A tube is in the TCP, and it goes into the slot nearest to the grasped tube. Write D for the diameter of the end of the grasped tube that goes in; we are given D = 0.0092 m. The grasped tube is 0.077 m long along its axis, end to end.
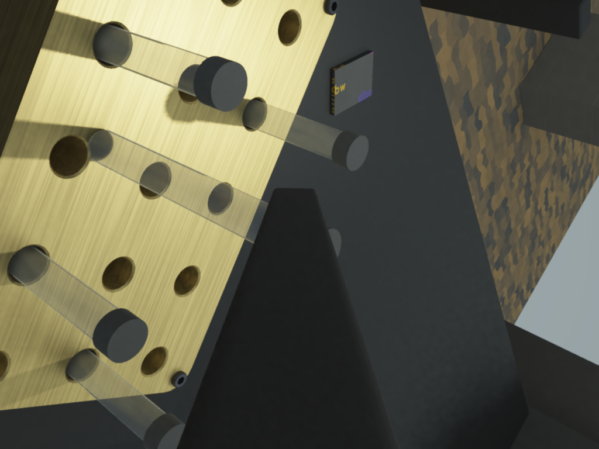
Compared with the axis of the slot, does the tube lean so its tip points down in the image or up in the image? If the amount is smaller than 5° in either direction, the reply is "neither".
neither

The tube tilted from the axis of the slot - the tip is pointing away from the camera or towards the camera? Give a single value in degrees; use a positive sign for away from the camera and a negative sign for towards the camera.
+1

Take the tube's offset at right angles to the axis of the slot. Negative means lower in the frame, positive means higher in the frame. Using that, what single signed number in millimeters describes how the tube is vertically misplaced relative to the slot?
+6.5 mm

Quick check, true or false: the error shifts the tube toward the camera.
False
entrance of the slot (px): (70, 157)
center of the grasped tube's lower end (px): (101, 145)
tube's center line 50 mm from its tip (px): (231, 209)
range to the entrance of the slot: 17.6 cm
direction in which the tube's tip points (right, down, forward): [-0.76, -0.35, 0.55]

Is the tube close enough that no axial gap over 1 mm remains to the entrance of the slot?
yes
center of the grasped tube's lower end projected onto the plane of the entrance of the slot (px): (100, 145)
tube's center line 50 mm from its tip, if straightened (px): (231, 211)
